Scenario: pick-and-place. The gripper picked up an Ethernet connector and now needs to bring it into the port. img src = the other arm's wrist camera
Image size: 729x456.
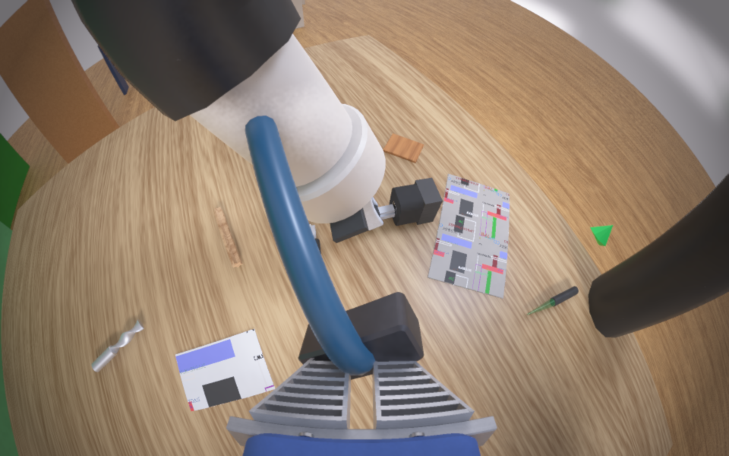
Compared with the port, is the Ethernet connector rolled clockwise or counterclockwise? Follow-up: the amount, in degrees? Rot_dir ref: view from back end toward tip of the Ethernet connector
Unclear from this view: probably between 16° clockwise and 22° counterclockwise. I'd look again from closer, or from another side.
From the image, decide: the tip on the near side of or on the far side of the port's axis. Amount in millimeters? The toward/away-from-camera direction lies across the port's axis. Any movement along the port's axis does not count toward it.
Unclear from this view: probably between 4 mm to the near side and 11 mm to the far side. A closer look or another angle would help.
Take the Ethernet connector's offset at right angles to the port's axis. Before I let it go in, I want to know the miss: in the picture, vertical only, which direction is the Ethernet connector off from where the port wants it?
Down
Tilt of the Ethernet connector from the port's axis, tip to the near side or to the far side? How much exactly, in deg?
1° to the far side
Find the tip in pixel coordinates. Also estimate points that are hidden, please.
(393, 210)
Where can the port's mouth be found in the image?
(394, 208)
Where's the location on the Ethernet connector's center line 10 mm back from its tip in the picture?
(382, 212)
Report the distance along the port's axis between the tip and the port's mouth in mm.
0 mm
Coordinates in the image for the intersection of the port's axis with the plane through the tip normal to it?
(393, 208)
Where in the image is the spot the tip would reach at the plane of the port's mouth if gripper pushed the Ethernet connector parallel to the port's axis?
(393, 210)
